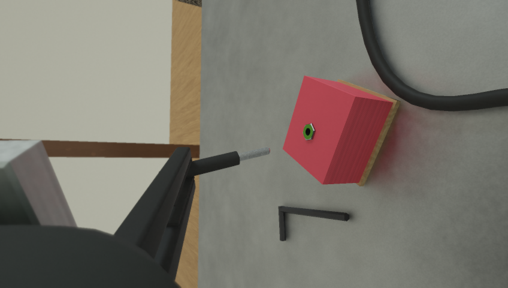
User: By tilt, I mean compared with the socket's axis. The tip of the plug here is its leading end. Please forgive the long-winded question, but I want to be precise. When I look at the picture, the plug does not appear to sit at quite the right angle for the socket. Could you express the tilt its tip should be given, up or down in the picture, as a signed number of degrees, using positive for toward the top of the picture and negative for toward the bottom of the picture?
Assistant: -14.0°

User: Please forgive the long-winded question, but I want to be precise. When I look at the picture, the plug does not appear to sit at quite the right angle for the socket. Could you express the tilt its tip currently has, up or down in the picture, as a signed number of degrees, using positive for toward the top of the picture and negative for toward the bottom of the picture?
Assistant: +14.0°

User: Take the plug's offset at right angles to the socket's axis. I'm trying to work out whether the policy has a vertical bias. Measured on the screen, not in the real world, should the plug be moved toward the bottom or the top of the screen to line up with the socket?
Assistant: Top

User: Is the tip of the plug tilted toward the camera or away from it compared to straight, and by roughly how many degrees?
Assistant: Toward the camera, 5.8°

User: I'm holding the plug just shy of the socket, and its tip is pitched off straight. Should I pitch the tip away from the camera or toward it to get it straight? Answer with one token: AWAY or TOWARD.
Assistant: AWAY
